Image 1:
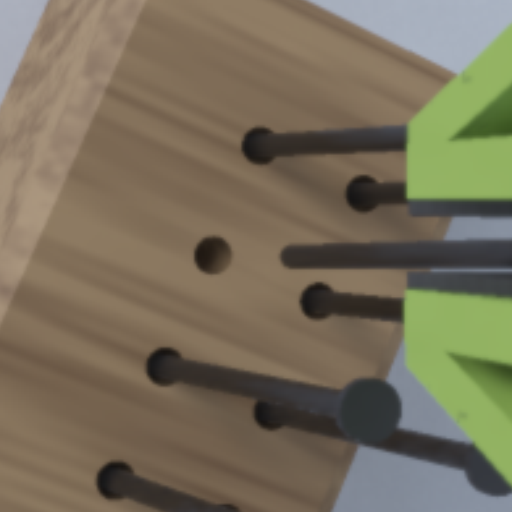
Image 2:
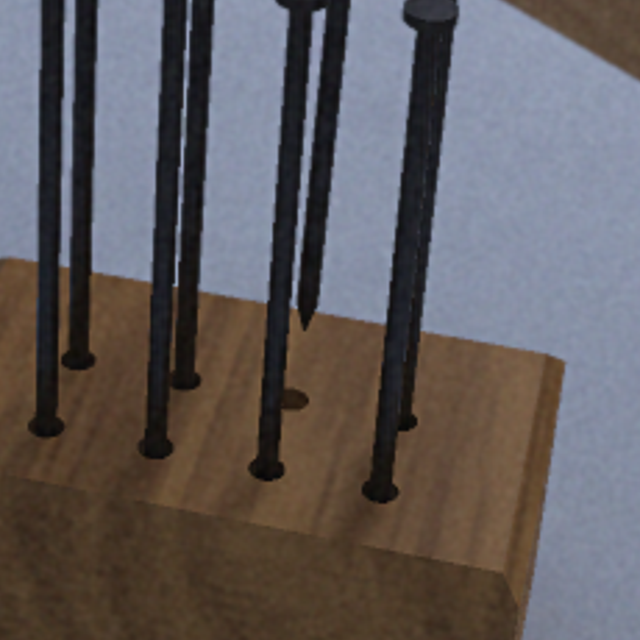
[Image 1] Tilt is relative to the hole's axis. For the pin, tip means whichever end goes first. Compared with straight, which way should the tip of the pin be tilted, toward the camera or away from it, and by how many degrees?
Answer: Toward the camera, 2°
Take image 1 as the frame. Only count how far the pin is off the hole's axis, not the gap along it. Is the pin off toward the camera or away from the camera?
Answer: away from the camera
